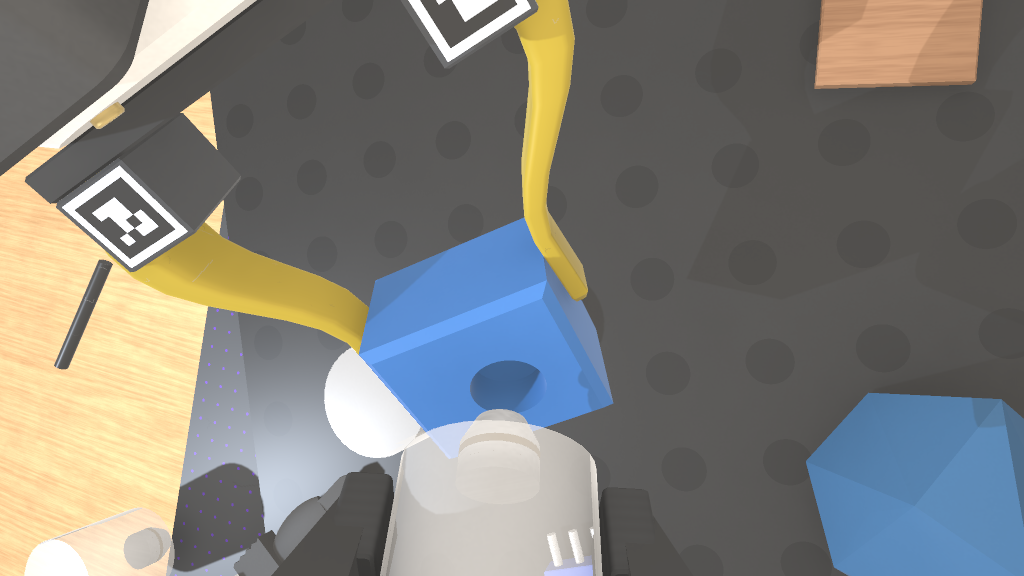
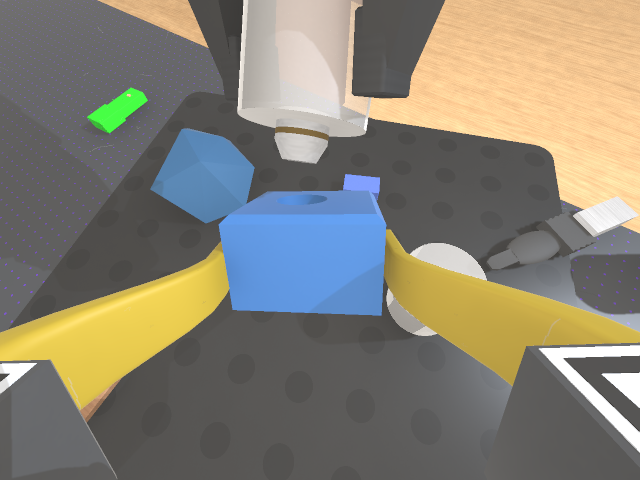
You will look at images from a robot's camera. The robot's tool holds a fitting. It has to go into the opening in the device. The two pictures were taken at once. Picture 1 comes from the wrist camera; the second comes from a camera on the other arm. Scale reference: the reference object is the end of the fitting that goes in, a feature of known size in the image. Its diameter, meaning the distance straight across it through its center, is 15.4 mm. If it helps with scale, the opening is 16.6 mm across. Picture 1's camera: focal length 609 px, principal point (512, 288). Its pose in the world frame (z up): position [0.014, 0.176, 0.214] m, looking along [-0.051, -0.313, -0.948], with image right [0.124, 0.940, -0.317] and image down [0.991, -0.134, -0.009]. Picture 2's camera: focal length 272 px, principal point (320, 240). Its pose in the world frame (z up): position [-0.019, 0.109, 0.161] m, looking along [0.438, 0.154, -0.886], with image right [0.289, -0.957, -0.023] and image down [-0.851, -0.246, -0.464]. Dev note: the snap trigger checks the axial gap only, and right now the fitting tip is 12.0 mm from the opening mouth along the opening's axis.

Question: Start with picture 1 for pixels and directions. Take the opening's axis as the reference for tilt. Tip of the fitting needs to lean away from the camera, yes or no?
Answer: Yes
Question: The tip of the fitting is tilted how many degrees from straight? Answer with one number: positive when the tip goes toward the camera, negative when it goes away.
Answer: +10°
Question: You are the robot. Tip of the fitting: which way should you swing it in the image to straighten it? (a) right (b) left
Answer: b
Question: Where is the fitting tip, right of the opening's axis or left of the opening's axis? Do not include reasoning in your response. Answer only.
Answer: left
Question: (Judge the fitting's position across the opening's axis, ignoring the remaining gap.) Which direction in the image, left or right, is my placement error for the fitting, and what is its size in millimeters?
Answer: Left, 1.8 mm
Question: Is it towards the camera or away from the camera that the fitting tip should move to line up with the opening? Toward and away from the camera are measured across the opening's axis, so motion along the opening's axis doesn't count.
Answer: away
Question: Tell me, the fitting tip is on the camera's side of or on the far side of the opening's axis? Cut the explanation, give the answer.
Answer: camera's side
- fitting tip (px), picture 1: (501, 422)
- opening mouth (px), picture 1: (508, 388)
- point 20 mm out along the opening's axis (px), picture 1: (512, 465)
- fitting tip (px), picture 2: (299, 161)
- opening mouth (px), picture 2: (301, 199)
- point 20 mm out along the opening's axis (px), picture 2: (298, 132)
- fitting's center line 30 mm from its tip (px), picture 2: (311, 46)
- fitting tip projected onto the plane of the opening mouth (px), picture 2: (301, 201)
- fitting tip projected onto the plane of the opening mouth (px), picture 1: (499, 378)
